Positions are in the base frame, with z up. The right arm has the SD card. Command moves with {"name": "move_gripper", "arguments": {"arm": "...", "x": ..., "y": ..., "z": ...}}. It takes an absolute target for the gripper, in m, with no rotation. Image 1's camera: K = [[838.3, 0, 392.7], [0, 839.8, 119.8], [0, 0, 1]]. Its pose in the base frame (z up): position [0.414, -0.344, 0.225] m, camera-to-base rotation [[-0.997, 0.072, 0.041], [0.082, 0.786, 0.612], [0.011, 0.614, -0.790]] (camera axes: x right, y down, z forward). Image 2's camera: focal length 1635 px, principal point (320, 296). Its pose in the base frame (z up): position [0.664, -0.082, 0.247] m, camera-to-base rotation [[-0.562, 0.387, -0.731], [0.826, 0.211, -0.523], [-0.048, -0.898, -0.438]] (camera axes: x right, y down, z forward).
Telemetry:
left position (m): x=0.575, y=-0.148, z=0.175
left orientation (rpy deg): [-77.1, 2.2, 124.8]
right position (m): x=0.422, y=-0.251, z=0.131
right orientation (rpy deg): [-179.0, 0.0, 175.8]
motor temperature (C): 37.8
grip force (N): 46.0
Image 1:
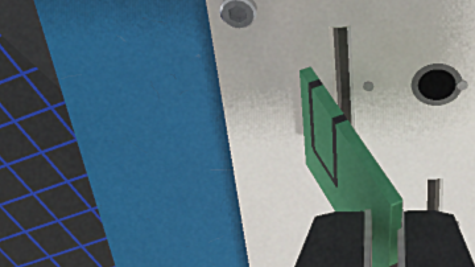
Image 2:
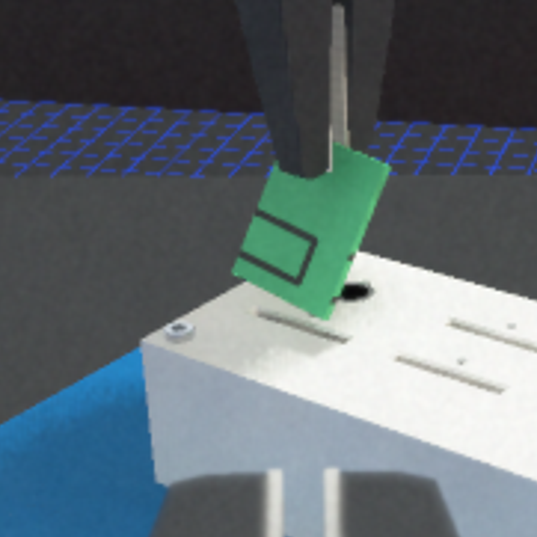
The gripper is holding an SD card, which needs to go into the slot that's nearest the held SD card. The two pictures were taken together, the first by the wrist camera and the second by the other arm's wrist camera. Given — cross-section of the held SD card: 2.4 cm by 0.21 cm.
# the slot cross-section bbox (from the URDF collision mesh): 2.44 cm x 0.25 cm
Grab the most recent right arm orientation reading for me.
[-179.0, 0.0, 175.8]
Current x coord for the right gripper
0.422
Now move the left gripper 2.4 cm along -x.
{"name": "move_gripper", "arguments": {"arm": "left", "x": 0.551, "y": -0.148, "z": 0.175}}
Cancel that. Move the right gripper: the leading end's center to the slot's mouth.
{"name": "move_gripper", "arguments": {"arm": "right", "x": 0.416, "y": -0.251, "z": 0.122}}
